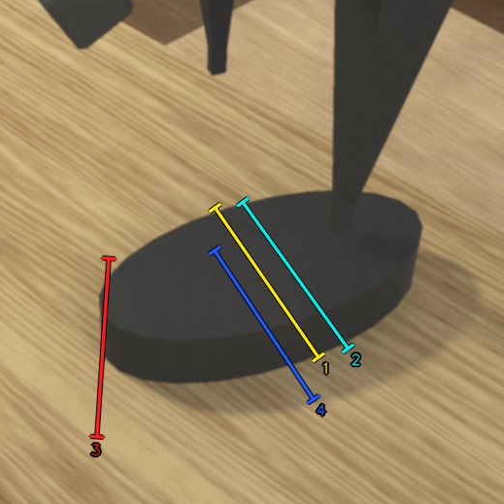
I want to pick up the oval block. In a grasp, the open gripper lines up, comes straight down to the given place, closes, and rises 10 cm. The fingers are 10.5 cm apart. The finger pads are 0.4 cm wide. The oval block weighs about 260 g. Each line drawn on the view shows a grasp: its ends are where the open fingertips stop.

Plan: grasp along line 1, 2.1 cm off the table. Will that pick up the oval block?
Yes
